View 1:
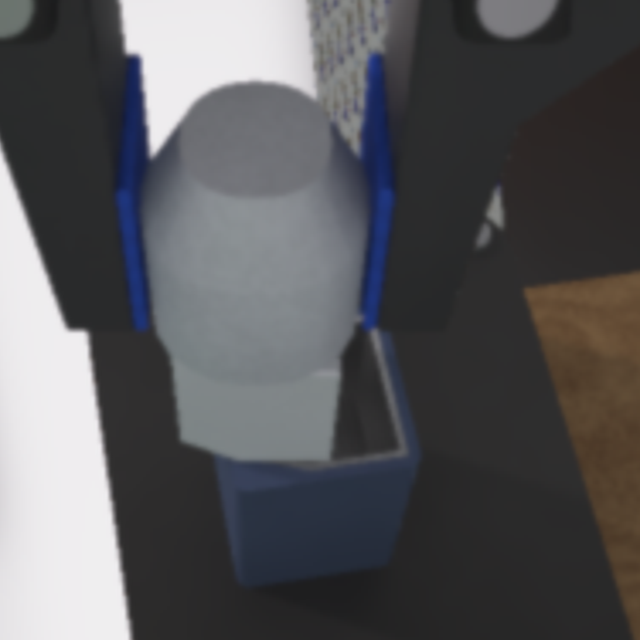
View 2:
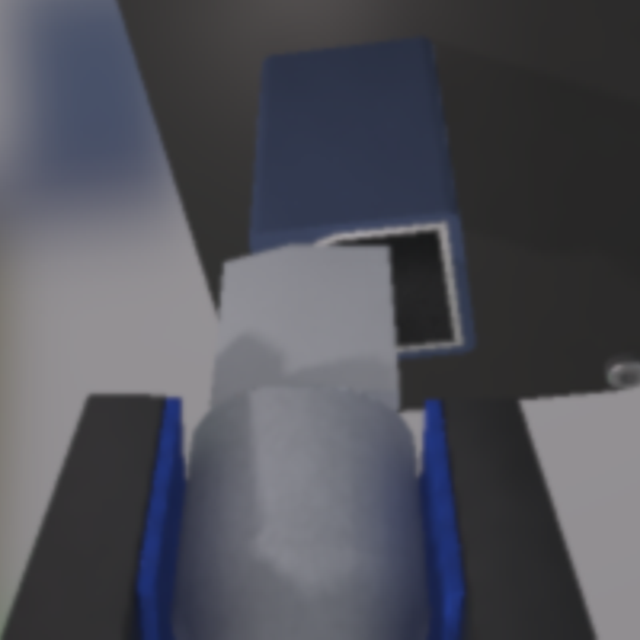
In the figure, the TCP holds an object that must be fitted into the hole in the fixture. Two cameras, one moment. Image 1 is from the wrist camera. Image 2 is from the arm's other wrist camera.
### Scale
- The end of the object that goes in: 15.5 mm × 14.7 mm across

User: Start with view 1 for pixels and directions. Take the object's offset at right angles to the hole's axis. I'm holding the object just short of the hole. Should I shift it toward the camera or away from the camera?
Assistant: I should shift it away from the camera.
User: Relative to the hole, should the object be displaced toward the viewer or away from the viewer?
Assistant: Away from the viewer
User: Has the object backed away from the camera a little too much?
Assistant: No
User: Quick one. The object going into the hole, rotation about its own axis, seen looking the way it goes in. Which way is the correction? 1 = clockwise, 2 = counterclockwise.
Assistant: 2
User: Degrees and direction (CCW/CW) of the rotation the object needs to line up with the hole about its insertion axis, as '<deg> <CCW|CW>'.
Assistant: 10 CCW
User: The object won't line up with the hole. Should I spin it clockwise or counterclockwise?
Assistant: Spin it 10° counterclockwise.
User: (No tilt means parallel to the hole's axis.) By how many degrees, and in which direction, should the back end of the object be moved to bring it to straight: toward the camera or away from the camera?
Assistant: 2°, toward the camera
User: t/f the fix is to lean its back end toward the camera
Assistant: true
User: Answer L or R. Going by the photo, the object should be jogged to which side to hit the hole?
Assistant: R
